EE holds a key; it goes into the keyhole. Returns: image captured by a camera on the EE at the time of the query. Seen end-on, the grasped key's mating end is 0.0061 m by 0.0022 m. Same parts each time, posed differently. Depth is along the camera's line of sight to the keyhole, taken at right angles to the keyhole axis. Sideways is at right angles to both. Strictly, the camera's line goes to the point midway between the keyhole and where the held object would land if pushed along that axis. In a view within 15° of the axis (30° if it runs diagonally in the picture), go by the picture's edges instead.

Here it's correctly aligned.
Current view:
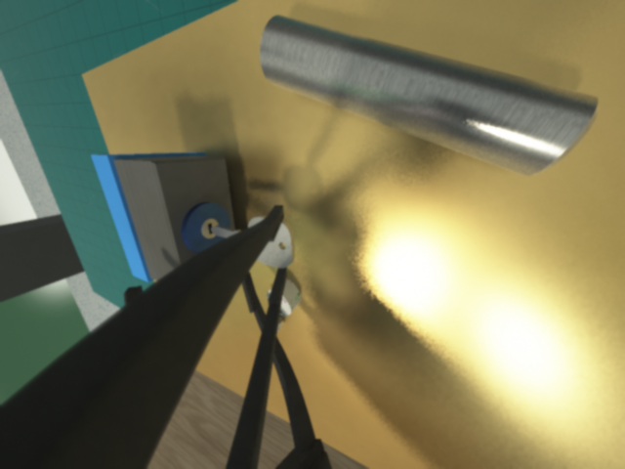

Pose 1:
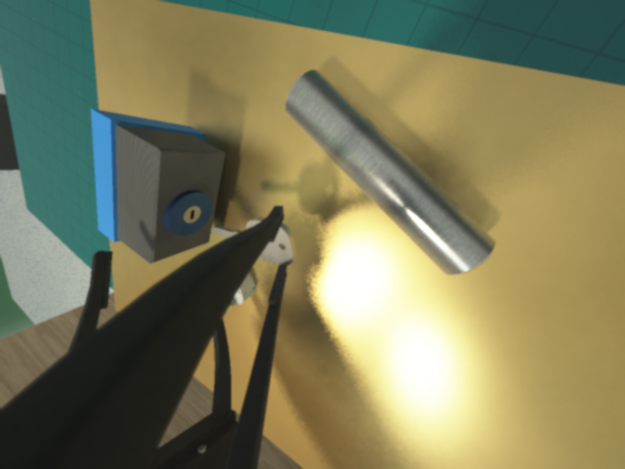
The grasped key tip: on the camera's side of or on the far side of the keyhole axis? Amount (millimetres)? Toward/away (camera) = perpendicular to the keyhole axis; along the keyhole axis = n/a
4.5 mm to the camera's side
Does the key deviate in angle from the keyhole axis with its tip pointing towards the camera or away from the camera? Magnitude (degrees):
15° away
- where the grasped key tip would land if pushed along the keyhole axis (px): (187, 212)
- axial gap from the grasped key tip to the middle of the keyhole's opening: 21.9 mm

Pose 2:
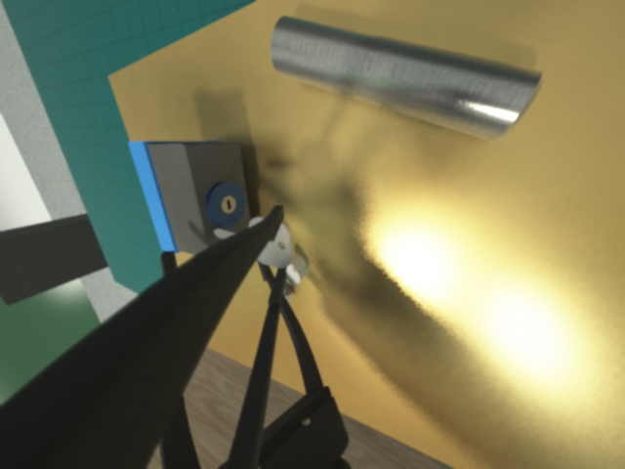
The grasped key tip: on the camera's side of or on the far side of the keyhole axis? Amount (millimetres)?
15.3 mm to the camera's side
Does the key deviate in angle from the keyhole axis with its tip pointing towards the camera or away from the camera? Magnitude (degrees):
2° away
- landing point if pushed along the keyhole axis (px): (205, 229)
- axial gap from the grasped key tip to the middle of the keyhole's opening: 9.6 mm

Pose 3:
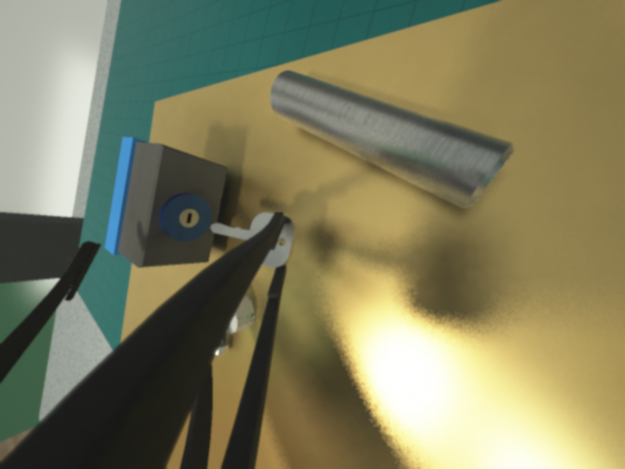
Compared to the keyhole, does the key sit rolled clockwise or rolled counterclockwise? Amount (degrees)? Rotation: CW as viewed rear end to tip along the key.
6° clockwise
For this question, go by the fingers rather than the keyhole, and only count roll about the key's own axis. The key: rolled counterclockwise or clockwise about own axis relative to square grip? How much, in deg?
27° clockwise
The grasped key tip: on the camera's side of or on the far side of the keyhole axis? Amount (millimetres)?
1.3 mm to the far side
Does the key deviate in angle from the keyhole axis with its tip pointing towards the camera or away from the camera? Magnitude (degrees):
6° towards
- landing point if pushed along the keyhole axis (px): (191, 218)
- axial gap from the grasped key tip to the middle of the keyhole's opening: 23.5 mm

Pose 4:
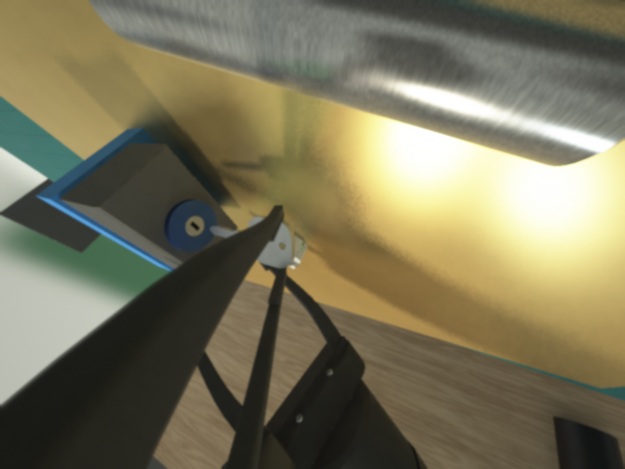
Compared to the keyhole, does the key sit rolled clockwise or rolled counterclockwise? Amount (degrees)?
34° clockwise
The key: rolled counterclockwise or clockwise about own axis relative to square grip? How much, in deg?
0°
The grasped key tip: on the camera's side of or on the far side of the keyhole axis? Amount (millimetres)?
3.6 mm to the far side
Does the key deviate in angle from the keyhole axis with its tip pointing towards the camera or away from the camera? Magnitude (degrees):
1° towards
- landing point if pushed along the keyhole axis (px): (200, 226)
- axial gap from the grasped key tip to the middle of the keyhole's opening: 9.7 mm

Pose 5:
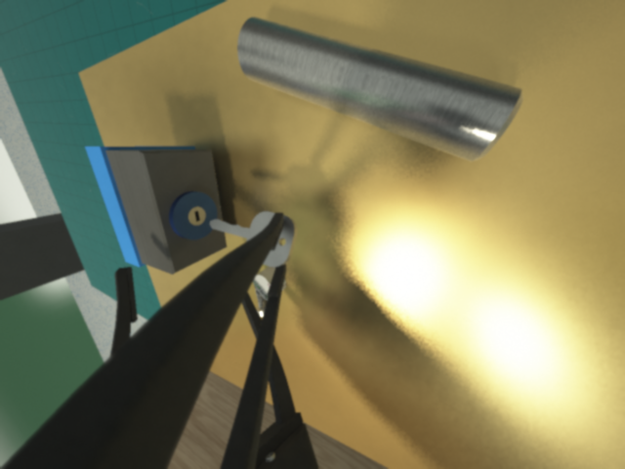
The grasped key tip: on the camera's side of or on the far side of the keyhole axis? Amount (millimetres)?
4.2 mm to the camera's side
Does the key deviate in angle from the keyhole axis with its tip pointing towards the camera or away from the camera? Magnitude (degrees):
1° towards
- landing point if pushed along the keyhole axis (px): (190, 218)
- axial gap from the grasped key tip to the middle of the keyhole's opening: 18.6 mm

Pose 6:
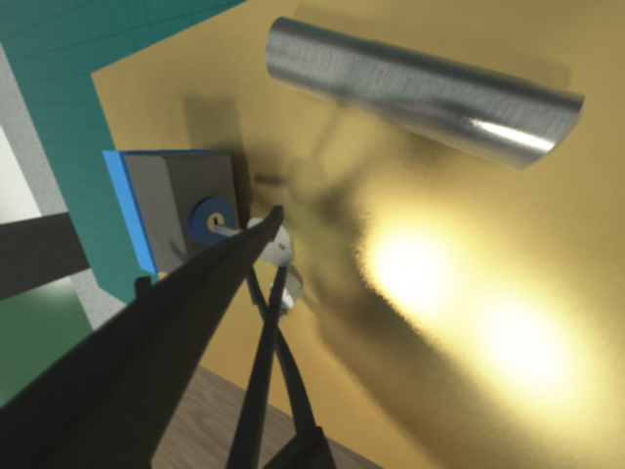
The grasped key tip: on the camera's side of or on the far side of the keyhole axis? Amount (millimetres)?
2.8 mm to the camera's side
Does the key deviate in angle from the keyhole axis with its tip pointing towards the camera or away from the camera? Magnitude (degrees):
1° away
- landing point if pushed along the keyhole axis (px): (211, 226)
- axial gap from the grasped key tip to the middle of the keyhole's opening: 3.3 mm

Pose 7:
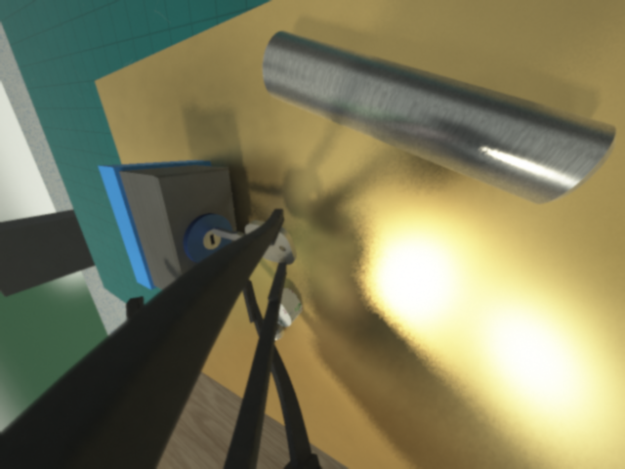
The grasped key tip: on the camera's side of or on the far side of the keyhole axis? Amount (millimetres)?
2.1 mm to the camera's side
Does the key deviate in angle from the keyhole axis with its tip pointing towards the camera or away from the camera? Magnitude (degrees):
2° towards
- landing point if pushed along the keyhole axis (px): (212, 230)
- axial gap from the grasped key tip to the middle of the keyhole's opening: 0.2 mm
